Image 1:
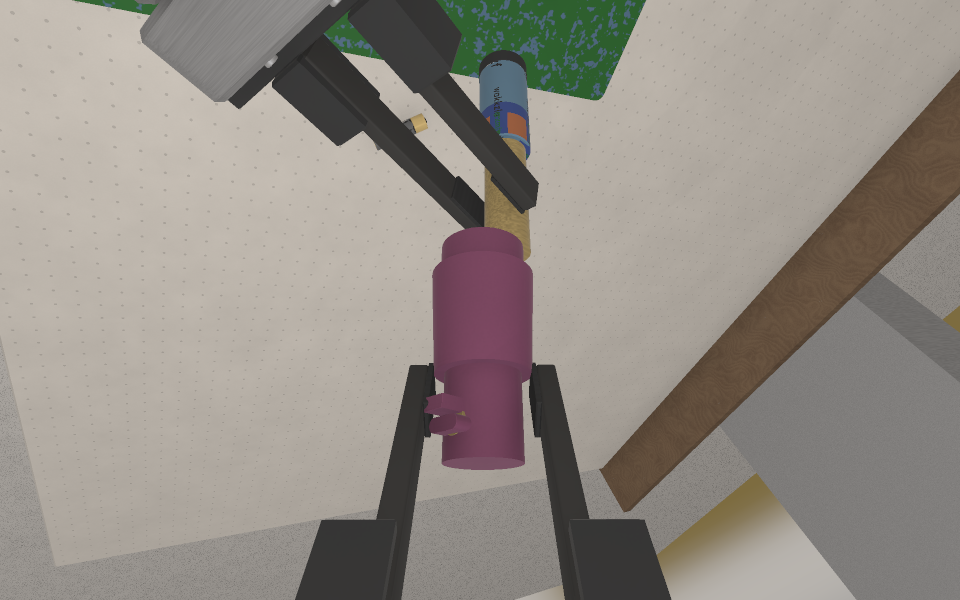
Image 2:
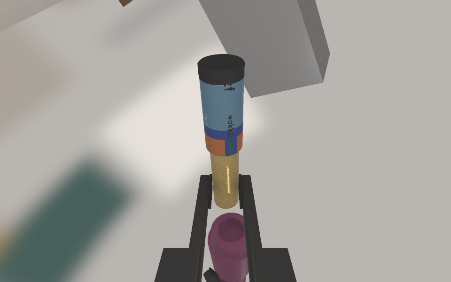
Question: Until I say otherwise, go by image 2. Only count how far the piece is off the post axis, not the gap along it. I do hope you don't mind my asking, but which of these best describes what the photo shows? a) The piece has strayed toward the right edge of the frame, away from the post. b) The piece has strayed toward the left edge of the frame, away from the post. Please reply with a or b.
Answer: a

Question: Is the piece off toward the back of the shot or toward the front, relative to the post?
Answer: Toward the front

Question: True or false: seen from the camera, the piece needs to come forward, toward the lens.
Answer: False

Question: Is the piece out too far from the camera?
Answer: No
